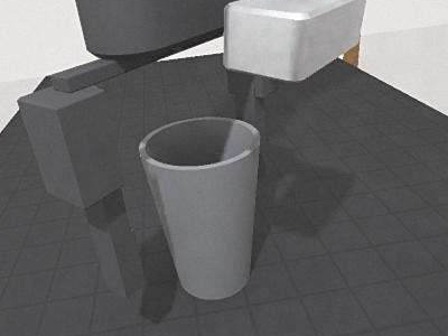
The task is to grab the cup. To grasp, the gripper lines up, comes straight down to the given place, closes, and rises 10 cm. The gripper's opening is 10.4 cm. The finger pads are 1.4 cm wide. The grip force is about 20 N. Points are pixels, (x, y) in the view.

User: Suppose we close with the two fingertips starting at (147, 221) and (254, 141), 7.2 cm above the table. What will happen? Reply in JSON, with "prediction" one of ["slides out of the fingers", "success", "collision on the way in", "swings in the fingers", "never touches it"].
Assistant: {"prediction": "success"}
